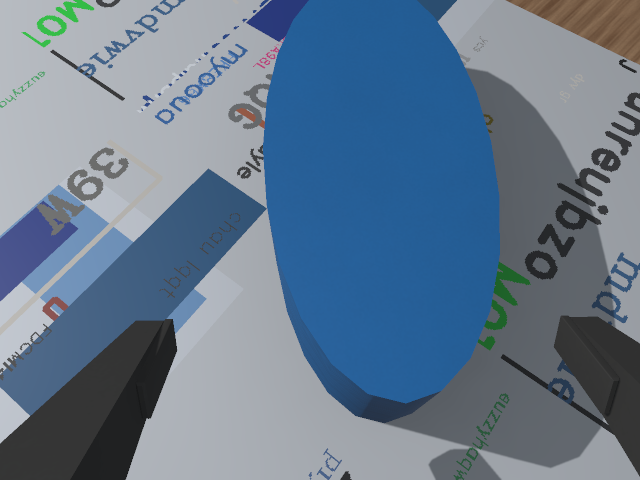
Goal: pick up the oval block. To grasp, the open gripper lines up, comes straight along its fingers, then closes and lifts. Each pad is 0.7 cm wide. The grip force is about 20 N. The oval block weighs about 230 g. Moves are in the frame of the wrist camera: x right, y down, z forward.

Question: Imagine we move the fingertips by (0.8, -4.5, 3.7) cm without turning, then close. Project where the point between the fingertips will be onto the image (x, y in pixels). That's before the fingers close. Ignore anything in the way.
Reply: (382, 135)

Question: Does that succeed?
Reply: No
